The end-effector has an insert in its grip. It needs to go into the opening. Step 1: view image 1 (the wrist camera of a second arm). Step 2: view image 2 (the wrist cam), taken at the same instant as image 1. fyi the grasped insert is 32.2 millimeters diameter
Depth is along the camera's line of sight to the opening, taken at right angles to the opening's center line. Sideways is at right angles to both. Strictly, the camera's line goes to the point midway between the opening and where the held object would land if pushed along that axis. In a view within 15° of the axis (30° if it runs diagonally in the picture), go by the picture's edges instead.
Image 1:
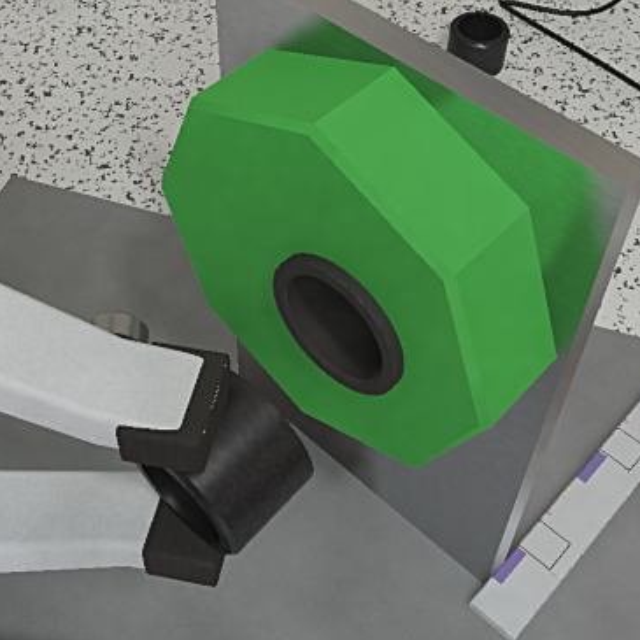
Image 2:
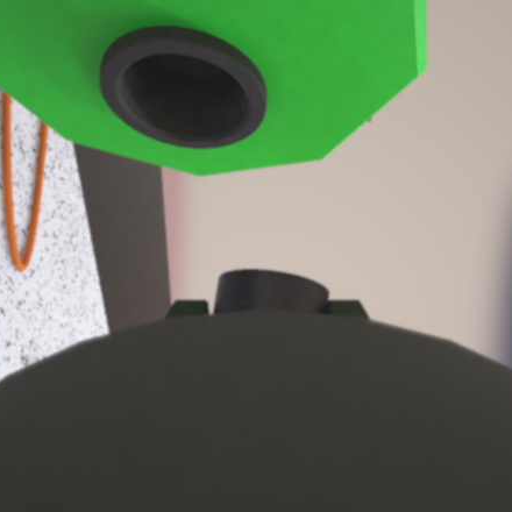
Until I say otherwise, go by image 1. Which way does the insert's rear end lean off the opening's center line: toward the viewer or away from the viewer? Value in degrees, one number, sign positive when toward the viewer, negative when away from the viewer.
-4.6
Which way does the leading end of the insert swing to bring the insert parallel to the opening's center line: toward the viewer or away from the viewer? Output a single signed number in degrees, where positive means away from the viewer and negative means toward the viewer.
4.6
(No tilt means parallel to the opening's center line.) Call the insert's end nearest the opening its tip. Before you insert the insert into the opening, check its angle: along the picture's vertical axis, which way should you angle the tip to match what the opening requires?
Down
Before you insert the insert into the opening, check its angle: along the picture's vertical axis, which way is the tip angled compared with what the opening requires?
Up
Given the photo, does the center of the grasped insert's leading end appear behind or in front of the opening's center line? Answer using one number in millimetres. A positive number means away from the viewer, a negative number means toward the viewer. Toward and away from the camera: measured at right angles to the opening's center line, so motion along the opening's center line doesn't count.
-31.4
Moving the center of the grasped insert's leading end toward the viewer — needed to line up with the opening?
No
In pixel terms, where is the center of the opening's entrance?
(330, 329)
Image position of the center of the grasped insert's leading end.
(257, 421)
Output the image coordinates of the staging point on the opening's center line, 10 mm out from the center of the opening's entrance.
(304, 353)
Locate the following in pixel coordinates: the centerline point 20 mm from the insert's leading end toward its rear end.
(187, 489)
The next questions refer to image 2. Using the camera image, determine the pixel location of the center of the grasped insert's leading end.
(273, 287)
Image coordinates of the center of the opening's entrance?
(185, 103)
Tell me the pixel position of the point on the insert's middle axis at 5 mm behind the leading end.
(271, 304)
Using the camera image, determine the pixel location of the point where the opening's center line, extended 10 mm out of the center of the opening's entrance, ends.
(182, 139)
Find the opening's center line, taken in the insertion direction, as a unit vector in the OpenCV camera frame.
[0.05, -0.99, 0.15]
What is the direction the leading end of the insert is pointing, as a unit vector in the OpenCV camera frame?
[0.14, -0.98, 0.15]
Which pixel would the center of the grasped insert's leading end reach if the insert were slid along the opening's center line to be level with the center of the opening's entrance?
(280, 148)
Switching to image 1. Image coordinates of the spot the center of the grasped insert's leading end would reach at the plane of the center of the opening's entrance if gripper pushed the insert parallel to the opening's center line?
(390, 303)
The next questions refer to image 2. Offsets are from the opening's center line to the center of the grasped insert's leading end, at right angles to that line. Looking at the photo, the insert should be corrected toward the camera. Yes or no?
Yes
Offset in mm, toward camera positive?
-16.1 mm
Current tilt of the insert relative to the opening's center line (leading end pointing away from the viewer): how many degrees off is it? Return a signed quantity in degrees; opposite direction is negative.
-0.6
